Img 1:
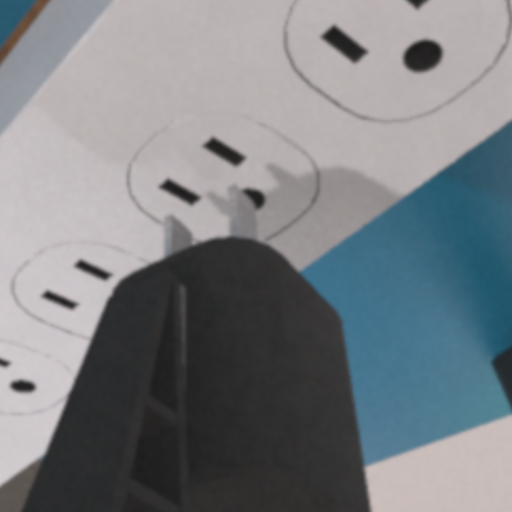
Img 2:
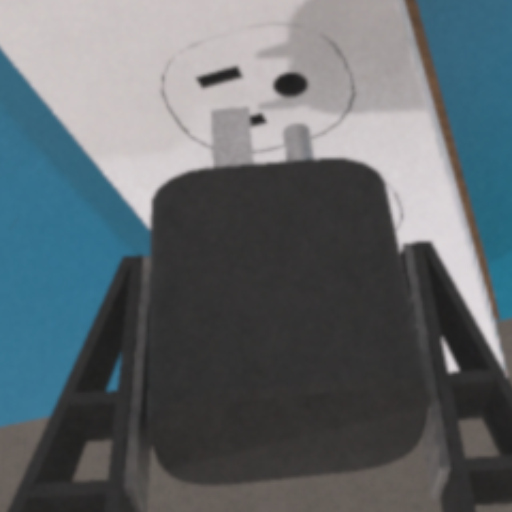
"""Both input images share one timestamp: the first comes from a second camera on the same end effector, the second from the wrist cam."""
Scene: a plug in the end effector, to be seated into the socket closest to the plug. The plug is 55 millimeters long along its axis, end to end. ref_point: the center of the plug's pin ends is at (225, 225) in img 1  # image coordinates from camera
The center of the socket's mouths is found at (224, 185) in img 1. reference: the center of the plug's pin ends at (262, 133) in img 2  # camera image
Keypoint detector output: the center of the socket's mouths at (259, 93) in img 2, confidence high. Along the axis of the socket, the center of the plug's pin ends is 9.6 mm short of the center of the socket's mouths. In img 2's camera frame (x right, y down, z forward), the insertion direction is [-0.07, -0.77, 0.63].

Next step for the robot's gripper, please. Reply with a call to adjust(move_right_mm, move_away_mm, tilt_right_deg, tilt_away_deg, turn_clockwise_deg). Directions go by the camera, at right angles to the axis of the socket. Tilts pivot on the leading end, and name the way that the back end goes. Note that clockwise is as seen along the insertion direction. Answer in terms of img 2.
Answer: adjust(-0.2, 0.1, -2, 0, -17)
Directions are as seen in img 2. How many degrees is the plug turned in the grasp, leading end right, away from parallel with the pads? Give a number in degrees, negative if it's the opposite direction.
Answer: -3
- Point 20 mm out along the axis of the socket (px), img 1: (225, 270)
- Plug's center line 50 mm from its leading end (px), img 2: (289, 408)
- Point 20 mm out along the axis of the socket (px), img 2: (263, 180)
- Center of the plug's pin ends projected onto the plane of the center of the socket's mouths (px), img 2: (260, 93)
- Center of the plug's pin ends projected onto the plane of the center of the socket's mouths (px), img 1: (225, 186)
